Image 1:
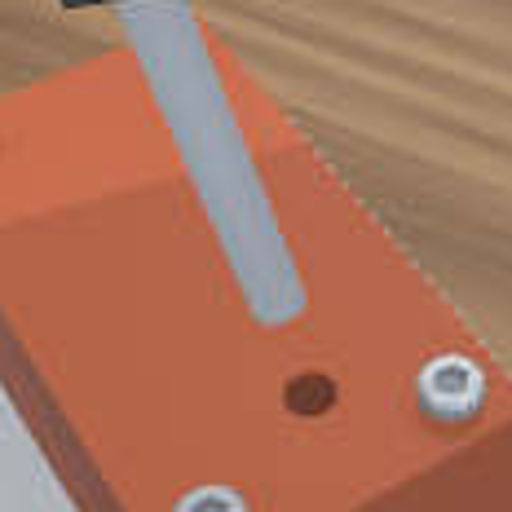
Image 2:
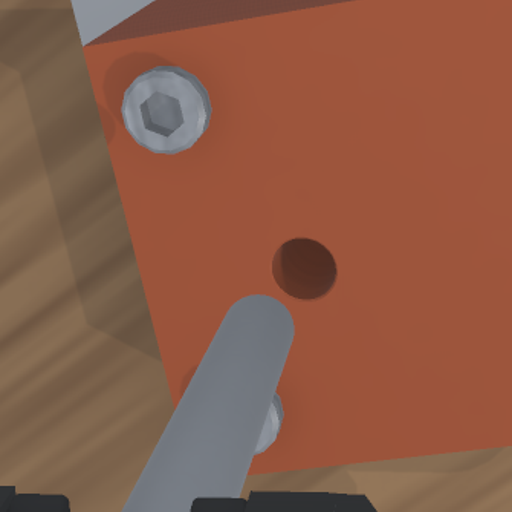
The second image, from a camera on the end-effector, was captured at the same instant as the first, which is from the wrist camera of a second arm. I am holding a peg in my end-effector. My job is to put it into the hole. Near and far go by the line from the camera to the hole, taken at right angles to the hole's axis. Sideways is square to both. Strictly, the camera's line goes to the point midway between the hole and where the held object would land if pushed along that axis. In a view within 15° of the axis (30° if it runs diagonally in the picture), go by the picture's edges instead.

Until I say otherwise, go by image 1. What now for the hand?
Tilt the peg's tail end 10 degrees to the right and 5 degrees nearer to the camera, pivoting on its tip. Shift the peg 1.5 mm to the right. Then guide it straight in.

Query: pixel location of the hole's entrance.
(310, 393)

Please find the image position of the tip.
(278, 303)

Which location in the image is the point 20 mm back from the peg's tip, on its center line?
(203, 126)

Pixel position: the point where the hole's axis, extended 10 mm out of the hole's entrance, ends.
(300, 326)

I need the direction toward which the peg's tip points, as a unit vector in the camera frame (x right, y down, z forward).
[0.18, 0.66, 0.73]

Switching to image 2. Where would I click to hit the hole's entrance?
(303, 269)

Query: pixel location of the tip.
(258, 329)

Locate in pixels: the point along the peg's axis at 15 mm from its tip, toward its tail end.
(224, 407)

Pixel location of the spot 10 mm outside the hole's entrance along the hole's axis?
(271, 325)

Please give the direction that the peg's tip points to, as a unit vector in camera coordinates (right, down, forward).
[0.01, -0.10, 0.99]

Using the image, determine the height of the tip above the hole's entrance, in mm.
13.9

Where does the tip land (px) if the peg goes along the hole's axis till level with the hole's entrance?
(304, 251)

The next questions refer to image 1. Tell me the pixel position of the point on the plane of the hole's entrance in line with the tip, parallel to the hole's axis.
(294, 398)

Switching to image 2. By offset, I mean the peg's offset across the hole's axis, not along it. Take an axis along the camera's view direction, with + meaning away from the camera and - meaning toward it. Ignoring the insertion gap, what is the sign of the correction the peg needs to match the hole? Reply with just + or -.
+

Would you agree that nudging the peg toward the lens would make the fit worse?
Yes
